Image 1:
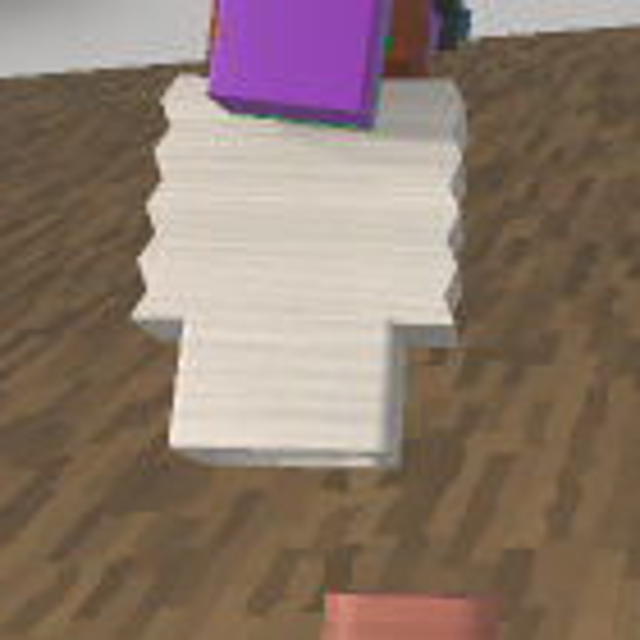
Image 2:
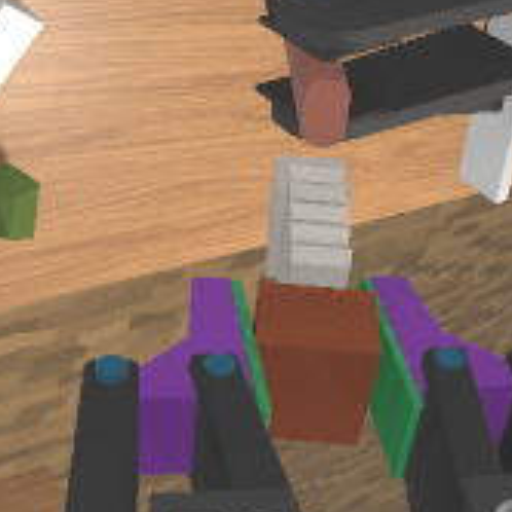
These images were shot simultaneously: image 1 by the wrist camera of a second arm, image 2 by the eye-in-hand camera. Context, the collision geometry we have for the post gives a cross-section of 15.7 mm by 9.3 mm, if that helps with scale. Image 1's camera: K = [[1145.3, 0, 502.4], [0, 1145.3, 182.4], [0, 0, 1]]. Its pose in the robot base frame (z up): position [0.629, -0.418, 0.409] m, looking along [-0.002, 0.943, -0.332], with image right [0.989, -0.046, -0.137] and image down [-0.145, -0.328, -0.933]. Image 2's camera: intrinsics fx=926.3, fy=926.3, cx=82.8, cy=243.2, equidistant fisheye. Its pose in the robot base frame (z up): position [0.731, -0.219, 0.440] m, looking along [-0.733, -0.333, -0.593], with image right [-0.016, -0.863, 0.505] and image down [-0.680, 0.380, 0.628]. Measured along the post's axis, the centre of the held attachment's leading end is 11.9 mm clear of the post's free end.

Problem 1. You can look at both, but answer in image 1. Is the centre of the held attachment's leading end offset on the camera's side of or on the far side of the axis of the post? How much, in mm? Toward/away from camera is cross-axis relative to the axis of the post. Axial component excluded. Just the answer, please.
far side, 5.6 mm
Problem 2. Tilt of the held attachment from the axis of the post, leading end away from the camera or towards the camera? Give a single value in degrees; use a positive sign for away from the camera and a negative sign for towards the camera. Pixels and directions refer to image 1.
-4.0
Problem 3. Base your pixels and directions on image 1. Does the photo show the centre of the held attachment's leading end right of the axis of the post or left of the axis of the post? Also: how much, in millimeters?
left, 12.4 mm
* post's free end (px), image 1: (412, 593)
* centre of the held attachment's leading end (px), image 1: (289, 459)
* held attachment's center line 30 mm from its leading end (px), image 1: (315, 173)
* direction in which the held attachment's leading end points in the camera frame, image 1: [-0.03, 0.94, -0.35]
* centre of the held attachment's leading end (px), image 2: (306, 200)
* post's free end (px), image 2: (325, 114)
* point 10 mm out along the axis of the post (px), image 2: (331, 139)
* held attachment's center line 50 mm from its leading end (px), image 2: (309, 381)
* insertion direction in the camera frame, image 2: [0.11, -0.61, 0.79]
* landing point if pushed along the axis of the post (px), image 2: (300, 167)
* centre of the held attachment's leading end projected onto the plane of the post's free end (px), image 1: (279, 587)
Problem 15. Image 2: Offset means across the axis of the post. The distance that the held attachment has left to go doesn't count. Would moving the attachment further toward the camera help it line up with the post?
Yes
